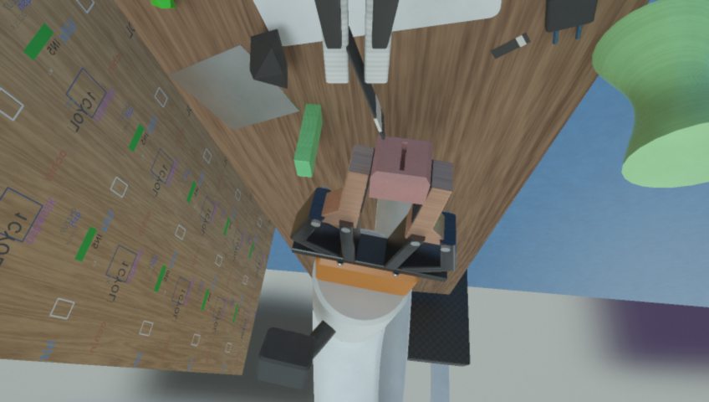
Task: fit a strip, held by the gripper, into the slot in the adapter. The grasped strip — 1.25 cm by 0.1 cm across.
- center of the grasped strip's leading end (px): [383, 127]
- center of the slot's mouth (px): [403, 156]
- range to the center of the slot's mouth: 13.8 cm
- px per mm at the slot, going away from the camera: 2.1
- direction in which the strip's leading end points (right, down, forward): [0.34, 0.56, 0.76]
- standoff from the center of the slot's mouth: 11.6 mm
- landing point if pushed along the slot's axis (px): [381, 148]
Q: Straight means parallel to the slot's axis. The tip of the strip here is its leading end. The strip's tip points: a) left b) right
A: b
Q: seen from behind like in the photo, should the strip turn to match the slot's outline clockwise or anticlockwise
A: clockwise
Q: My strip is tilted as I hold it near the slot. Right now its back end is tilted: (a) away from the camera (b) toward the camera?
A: a
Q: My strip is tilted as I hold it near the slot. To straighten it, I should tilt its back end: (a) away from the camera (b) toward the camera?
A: b
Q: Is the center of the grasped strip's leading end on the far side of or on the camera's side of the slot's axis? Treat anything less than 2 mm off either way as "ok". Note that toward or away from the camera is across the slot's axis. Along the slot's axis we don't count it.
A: far side
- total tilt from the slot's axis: 20°
